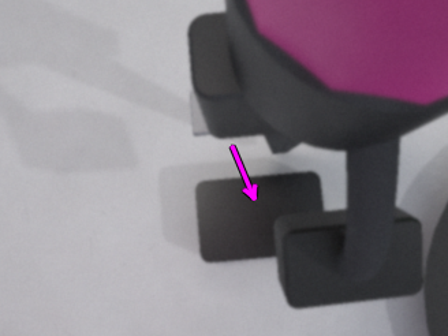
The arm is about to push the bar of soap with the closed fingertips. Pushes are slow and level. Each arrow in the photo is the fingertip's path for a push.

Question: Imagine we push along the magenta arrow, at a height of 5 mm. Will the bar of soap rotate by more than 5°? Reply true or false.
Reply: false
